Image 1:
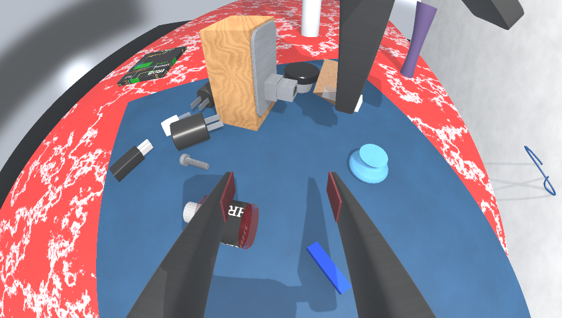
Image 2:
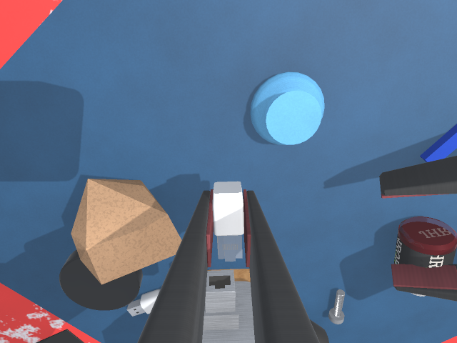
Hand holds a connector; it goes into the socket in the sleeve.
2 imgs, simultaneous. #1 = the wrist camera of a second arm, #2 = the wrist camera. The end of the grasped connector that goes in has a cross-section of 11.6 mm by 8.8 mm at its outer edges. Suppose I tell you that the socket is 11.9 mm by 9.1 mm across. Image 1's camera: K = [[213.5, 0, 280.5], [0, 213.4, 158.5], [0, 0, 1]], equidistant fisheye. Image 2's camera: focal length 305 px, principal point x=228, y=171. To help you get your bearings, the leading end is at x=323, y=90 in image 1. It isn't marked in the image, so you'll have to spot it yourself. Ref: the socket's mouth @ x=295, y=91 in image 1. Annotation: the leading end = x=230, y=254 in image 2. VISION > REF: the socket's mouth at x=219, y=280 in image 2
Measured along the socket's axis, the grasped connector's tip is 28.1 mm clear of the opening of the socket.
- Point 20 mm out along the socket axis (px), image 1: x=314, y=95
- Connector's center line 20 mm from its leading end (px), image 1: x=344, y=97
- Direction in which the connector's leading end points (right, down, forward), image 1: [-0.94, -0.32, 0.08]
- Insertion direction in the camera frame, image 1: [-0.94, -0.26, 0.21]
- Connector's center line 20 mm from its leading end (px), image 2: x=228, y=218
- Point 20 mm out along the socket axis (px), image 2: x=219, y=253
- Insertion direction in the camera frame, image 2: [0.00, 0.89, 0.46]
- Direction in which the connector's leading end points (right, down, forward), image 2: [0.04, 0.94, 0.34]
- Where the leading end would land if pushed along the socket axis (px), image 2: x=230, y=295
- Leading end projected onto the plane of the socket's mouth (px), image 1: x=293, y=84
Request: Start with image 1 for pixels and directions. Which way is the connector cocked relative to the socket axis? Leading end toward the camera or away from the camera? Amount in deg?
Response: 5.7° toward
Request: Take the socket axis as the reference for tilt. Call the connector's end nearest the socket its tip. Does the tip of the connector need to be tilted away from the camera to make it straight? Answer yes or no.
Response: yes
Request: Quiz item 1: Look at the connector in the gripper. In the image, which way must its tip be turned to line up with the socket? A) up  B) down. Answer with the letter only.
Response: B
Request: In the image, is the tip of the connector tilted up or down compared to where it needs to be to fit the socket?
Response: up
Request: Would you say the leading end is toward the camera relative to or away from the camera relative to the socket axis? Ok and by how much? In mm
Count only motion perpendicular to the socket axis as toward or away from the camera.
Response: 10 mm toward
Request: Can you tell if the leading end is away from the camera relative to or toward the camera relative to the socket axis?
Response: Toward
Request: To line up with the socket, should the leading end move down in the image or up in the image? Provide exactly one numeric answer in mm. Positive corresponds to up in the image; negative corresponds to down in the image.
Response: -6
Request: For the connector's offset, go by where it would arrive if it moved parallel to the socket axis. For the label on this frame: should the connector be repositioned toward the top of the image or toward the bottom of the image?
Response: Bottom
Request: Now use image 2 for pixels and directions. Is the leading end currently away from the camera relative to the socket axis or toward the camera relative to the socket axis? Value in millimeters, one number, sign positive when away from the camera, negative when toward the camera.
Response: -10
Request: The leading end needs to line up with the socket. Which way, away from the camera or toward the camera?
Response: Away
